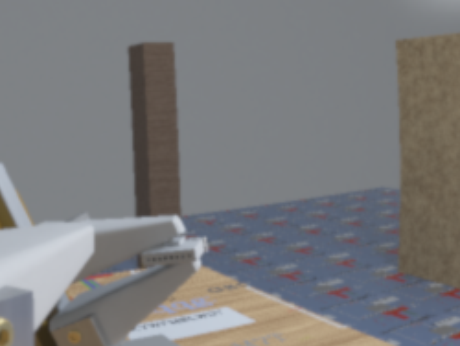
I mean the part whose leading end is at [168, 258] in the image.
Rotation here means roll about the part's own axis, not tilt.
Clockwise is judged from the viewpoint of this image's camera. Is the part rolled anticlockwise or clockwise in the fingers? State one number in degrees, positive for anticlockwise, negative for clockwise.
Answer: -17

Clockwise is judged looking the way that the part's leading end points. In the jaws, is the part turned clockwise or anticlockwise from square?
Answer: anticlockwise

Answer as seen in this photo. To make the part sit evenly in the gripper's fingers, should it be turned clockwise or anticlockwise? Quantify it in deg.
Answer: anticlockwise, 17°
